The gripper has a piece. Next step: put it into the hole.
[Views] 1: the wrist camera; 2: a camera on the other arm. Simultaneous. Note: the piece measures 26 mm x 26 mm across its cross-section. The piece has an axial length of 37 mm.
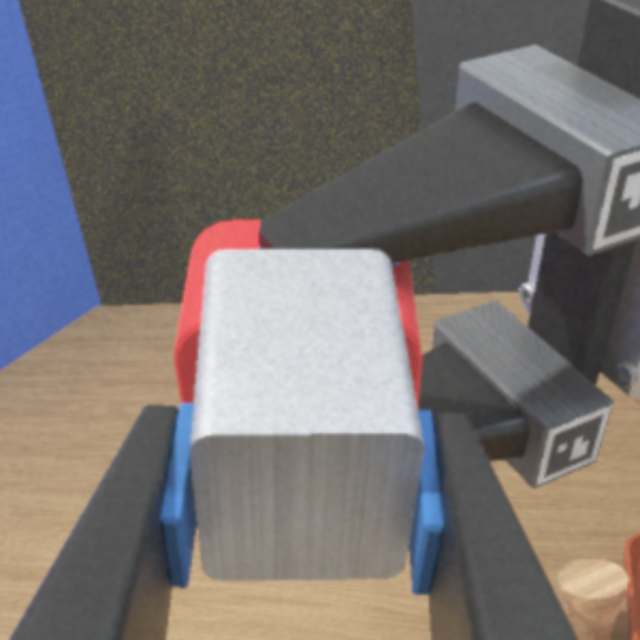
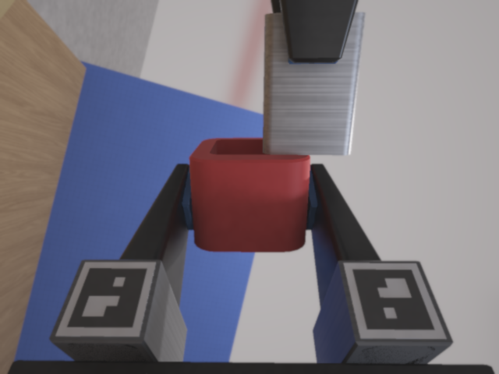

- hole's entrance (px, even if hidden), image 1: (289, 407)
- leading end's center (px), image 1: (297, 326)
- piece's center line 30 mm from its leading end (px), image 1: (304, 471)
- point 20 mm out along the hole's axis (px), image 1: (287, 497)
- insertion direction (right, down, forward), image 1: [0.01, -0.72, 0.70]
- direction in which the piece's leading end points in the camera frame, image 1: [-0.03, -0.71, 0.70]
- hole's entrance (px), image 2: (252, 146)
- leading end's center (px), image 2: (302, 144)
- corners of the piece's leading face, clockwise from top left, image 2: (263, 136), (334, 137), (352, 155), (262, 154)
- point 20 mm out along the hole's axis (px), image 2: (252, 83)
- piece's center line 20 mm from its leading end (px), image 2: (306, 81)
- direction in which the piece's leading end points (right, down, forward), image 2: [0.00, 0.94, 0.35]
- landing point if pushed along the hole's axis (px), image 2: (302, 147)
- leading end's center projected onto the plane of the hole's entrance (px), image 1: (297, 324)
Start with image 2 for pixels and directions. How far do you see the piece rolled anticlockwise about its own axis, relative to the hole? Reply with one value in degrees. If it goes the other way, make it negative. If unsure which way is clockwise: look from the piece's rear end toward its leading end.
-2.5
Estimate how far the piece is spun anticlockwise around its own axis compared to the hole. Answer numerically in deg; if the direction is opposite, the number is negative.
-2.5
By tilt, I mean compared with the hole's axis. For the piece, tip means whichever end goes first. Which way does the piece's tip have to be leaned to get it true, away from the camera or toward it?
Toward
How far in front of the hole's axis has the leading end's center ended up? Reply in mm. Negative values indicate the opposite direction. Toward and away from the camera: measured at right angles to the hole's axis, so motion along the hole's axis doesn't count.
0
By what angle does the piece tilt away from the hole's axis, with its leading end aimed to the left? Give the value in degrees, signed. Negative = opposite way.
0.3
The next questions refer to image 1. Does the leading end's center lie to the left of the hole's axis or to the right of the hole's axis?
right
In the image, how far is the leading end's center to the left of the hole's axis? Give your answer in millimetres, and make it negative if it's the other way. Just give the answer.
-1
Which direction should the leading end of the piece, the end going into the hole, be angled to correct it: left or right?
right
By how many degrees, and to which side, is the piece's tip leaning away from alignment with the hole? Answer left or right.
2.3 degrees, left
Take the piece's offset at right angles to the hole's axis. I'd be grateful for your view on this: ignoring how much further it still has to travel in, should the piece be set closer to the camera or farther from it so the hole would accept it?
farther
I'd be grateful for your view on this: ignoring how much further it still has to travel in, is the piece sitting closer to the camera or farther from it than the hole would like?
closer
